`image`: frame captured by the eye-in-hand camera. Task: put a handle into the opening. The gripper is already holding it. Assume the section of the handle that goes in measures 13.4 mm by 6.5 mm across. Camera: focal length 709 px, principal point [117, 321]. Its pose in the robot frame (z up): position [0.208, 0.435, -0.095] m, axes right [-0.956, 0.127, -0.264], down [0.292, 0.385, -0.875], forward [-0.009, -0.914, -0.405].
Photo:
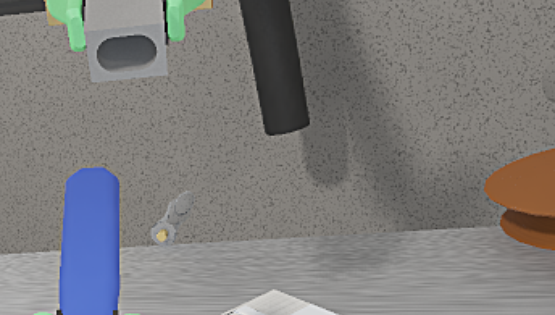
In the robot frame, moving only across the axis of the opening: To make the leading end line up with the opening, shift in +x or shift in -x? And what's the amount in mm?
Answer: 8.7 mm -x

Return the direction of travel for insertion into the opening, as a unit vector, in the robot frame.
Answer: [-0.23, -0.88, 0.42]

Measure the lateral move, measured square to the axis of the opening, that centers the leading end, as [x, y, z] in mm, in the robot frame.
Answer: [-8.7, 0.4, -3.8]

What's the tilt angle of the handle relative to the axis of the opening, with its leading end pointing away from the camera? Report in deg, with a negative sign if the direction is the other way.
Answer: 0

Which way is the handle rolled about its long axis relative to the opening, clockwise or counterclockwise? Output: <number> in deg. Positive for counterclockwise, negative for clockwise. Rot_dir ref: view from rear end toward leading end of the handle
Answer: -2

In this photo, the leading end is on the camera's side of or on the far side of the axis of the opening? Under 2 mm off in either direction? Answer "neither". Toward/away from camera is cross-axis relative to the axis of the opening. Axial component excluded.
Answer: neither

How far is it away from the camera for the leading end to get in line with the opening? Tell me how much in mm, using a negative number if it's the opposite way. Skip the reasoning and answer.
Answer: 1.4
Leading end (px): [92, 173]
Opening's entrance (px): [126, 53]
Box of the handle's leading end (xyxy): [76, 167, 108, 180]
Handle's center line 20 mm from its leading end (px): [90, 228]
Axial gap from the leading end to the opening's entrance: 59.1 mm
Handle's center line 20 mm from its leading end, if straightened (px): [90, 228]
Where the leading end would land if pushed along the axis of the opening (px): [96, 49]
